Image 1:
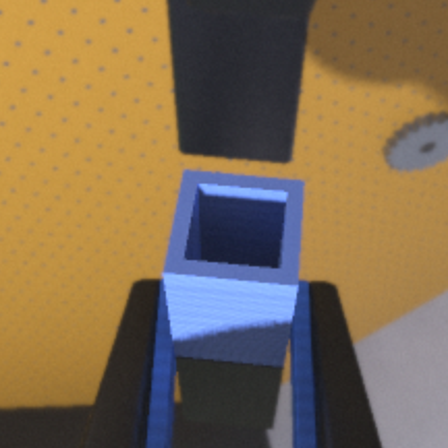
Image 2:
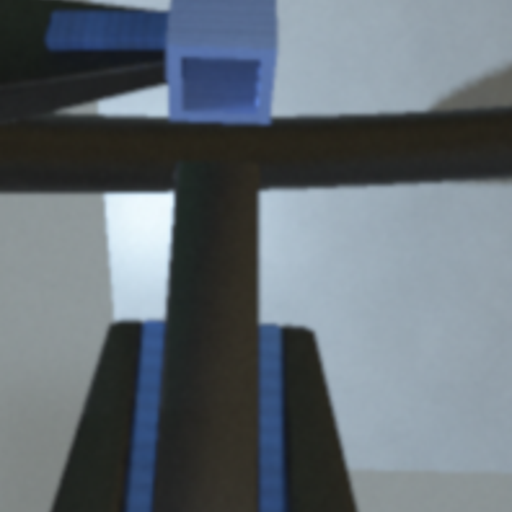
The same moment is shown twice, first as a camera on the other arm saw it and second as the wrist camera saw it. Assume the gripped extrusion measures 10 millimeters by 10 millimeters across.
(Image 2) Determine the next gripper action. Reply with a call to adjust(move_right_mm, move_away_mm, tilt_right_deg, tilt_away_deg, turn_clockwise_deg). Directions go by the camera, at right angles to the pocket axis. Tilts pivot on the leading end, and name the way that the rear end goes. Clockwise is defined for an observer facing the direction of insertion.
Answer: adjust(0.0, 0.0, 0, 0, 0)
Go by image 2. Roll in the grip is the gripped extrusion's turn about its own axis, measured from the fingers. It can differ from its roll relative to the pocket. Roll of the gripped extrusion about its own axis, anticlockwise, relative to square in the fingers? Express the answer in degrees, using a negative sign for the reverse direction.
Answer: 0.0
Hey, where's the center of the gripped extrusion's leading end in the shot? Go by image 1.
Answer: (240, 117)
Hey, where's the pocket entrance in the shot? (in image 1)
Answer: (237, 224)
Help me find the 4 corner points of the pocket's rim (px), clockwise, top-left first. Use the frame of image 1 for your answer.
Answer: (197, 183), (287, 191), (281, 268), (183, 259)
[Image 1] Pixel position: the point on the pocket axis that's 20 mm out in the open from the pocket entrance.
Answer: (241, 94)
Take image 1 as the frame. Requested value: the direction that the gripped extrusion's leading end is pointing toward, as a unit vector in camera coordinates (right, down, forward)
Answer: [-0.03, 0.60, 0.80]
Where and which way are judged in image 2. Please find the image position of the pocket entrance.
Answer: (220, 86)
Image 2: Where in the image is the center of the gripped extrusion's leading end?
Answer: (217, 187)
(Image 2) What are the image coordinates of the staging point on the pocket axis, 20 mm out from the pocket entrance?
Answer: (216, 207)
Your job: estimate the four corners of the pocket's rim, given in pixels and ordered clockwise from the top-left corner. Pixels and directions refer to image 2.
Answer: (181, 56), (262, 59), (257, 114), (182, 111)
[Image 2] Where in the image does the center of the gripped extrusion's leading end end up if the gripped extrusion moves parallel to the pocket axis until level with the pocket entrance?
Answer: (220, 86)
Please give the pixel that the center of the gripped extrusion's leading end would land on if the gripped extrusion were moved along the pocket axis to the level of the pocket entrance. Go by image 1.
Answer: (237, 224)
